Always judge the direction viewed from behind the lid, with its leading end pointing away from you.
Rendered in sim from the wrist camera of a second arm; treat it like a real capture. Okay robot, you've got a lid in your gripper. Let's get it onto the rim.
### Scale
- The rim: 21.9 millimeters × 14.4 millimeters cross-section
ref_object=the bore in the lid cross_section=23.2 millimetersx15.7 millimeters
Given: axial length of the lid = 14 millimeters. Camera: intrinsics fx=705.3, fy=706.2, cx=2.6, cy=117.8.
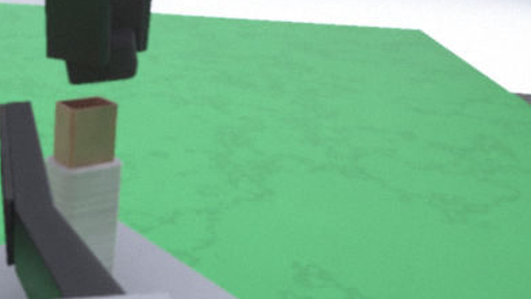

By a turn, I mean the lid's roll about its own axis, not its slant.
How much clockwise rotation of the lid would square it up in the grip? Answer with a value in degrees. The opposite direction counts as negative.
24
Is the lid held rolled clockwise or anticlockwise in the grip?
anticlockwise
